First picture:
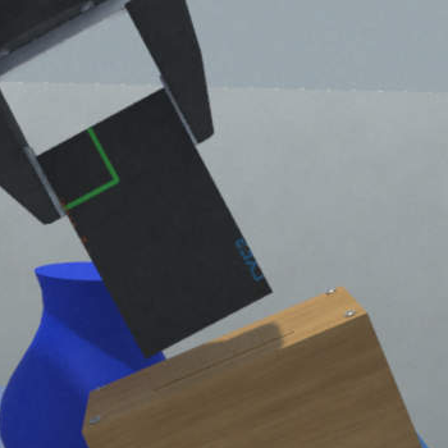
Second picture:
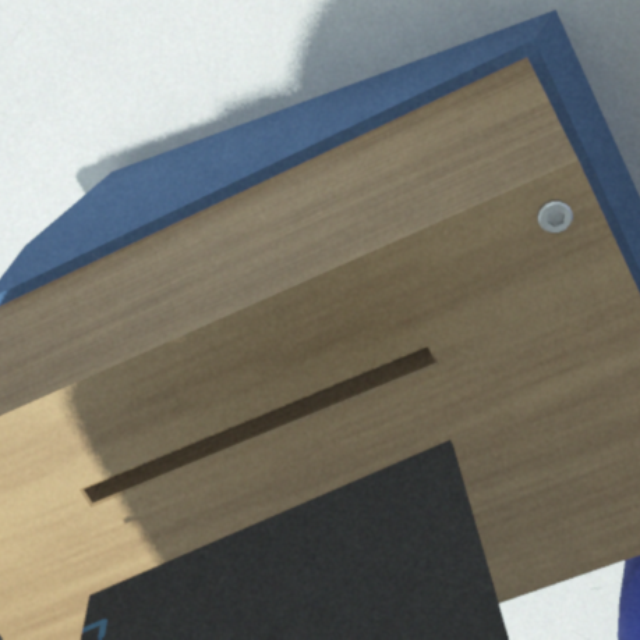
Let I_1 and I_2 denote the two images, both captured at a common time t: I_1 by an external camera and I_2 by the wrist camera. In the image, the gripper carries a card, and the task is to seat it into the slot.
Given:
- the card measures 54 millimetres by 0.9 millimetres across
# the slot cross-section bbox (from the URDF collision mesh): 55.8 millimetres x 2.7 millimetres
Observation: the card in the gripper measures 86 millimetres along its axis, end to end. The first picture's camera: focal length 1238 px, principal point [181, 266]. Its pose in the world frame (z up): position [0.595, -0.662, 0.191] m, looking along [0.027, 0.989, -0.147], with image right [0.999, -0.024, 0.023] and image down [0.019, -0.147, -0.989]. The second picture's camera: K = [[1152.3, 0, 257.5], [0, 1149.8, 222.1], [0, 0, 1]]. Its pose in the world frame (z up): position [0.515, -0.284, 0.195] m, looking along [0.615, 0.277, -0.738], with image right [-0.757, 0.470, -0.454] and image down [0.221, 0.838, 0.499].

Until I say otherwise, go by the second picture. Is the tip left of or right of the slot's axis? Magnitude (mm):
4.1 mm right
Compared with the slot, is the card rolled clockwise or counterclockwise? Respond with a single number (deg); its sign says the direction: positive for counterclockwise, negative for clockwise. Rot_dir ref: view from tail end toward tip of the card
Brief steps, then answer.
Across its tip, its midline runs from [99, 592] to [441, 445]
Matched to the slot, that would run from [101, 594] to [440, 443]
So it's rolled about 1° clockwise
Final answer: -1
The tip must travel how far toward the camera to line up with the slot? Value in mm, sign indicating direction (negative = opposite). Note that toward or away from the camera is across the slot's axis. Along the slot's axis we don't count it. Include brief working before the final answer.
The second picture: tip at [266, 521], slot at [252, 429]
The first picture: tip at [209, 326], slot at [223, 360]
Let g be the gap along the axis, d the offset away from the second picture's camera, and s the offset to the right in the second picture
s ≈ 4.1 mm
In the second picture it looks 11.4 mm out along the axis: 0.53 g + 0.85 d - 0.02 s = 11.4
In the first picture it looks 14.0 mm out along the axis: 0.97 g + 0.18 d + 0.14 s = 14.0
Solving: g = 12.8 mm, d = 5.5 mm
Final answer: +5.5
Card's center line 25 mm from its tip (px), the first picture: [177, 267]
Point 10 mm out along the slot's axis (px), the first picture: [213, 336]
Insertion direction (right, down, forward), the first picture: [0.39, 0.91, 0.14]
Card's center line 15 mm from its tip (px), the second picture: [266, 596]
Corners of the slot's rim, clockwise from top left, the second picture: [82, 490], [427, 347], [436, 364], [91, 504]
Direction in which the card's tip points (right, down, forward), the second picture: [0.00, -0.37, 0.93]
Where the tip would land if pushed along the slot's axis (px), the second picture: [274, 467]
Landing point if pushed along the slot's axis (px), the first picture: [222, 356]
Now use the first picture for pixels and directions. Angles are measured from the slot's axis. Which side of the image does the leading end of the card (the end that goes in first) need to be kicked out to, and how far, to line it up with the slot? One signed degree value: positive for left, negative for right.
5°
